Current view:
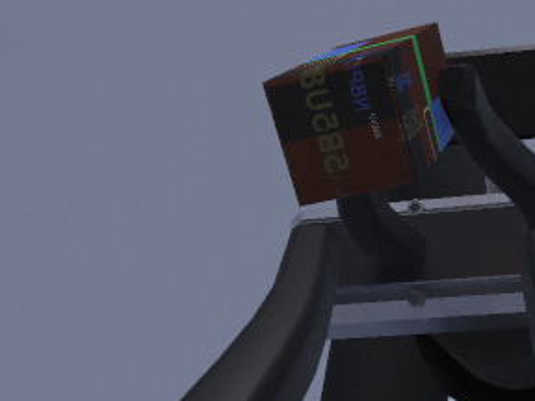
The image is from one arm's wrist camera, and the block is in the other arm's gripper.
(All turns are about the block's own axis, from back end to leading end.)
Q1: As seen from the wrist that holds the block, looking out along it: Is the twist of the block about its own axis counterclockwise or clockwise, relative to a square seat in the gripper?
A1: clockwise

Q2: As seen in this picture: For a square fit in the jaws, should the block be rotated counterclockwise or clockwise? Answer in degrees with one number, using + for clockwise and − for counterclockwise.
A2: 6.4

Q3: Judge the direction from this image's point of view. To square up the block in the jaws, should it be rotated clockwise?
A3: yes

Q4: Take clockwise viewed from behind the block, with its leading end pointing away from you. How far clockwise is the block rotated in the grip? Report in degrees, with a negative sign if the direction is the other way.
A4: 6.4
